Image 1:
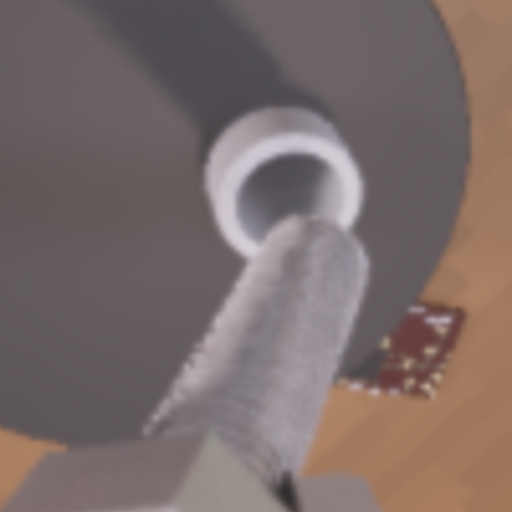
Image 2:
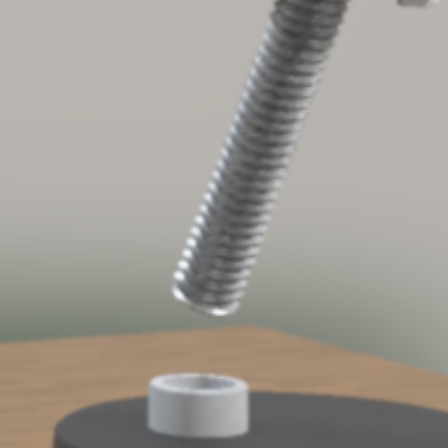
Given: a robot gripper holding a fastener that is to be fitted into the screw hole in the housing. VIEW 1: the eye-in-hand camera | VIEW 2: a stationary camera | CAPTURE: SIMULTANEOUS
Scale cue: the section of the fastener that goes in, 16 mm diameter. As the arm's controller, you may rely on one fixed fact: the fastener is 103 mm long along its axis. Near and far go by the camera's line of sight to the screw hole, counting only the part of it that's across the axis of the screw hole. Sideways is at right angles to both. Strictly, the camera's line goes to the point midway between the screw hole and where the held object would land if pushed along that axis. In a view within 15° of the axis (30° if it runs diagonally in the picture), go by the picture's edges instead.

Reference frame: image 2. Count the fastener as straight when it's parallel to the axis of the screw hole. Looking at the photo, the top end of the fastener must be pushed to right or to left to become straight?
left
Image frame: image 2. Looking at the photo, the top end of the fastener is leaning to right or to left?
right
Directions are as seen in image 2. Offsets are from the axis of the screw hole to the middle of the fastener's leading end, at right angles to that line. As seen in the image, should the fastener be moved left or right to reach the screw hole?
Left
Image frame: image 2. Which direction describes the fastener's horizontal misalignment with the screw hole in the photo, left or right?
Right
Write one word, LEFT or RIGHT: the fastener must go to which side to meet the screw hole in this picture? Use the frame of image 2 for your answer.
LEFT
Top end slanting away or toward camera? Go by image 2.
toward
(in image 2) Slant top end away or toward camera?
away
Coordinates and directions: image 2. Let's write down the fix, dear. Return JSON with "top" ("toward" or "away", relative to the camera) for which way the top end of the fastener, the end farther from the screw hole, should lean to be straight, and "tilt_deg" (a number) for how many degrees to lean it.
{"top": "away", "tilt_deg": 18}
